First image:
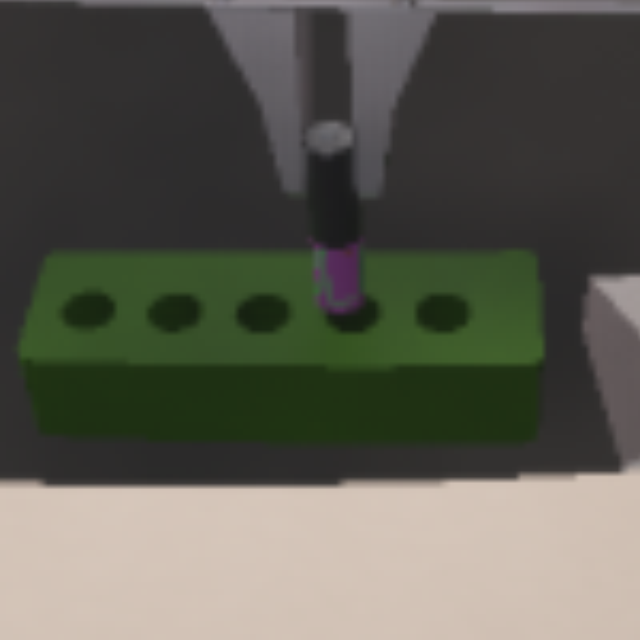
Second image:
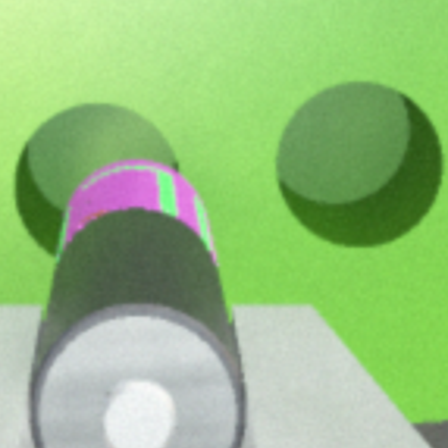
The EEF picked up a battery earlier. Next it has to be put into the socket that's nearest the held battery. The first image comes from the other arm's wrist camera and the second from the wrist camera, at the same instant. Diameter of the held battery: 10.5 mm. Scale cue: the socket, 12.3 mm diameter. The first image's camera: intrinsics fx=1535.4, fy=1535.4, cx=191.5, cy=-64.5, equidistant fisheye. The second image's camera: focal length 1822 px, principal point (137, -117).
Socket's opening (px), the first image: (352, 313)
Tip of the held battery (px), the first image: (341, 296)
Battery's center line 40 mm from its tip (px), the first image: (330, 153)
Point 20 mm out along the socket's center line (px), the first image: (348, 244)
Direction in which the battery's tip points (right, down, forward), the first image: [0.12, 0.86, 0.51]
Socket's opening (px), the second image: (97, 186)
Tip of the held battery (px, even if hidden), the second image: (135, 231)
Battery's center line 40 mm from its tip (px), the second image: (137, 390)
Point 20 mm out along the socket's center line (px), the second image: (90, 245)
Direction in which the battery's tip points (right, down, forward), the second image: [0.00, -0.01, 1.00]
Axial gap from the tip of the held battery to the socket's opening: 2.0 mm
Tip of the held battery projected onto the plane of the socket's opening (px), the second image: (135, 225)
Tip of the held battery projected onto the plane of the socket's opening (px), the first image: (341, 303)
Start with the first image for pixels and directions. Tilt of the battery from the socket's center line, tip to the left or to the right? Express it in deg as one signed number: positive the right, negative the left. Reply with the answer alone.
0
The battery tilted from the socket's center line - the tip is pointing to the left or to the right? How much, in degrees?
0°
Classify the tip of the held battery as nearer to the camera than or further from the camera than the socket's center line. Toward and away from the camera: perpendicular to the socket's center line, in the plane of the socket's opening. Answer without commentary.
Further
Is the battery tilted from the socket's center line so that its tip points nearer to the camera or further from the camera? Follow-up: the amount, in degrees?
Further, 1°
